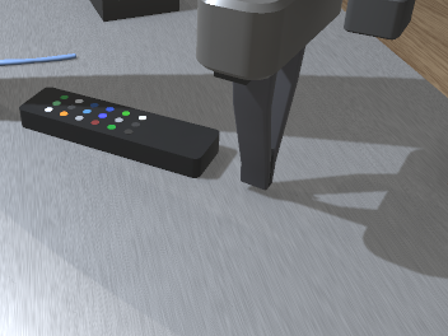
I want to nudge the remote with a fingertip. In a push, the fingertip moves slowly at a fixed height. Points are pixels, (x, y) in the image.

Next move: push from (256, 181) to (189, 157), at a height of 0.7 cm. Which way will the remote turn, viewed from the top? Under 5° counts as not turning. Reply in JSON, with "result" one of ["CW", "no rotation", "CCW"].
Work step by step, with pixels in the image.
In the image, it goes mostly left.
The center of mass is at (115, 128).
The push's line passes through the center of mass.
Pushing left, through the center of mass, slides it with almost no turn.
Answer: {"result": "no rotation"}
